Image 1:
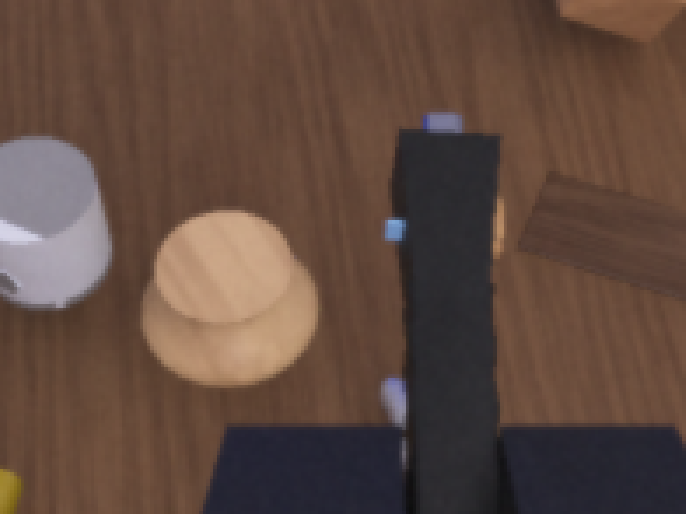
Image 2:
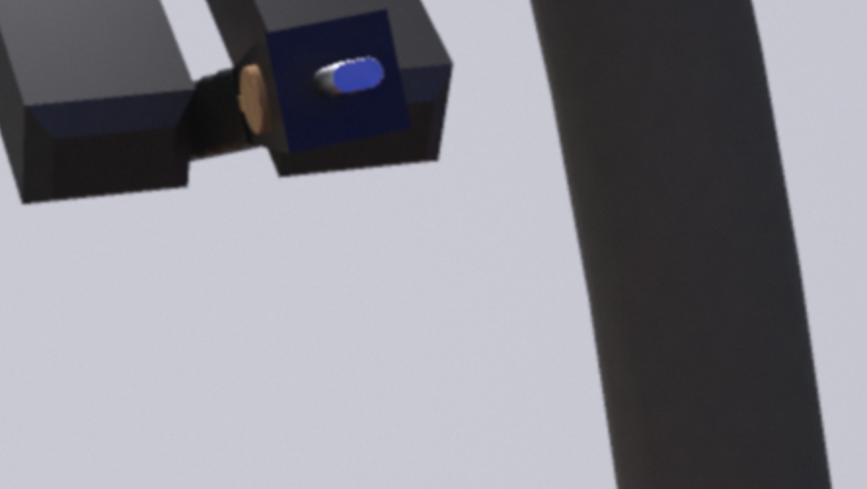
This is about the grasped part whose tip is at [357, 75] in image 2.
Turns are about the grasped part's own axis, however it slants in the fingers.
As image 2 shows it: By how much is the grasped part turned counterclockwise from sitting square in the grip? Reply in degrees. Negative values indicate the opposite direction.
6

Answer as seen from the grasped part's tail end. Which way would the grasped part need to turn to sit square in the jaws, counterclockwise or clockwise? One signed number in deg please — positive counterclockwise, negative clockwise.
6

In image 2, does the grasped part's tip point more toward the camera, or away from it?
Toward
